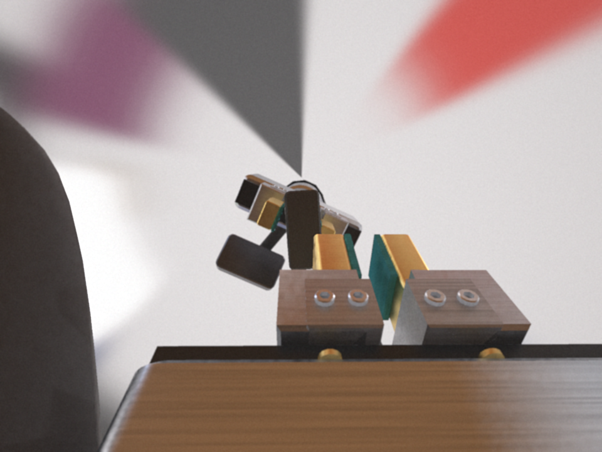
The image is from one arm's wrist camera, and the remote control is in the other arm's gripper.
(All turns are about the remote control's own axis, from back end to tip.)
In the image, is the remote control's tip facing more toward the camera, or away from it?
Toward
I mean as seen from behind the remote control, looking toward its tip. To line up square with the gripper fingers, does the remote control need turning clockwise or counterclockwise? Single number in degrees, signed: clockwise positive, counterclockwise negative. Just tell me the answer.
-27
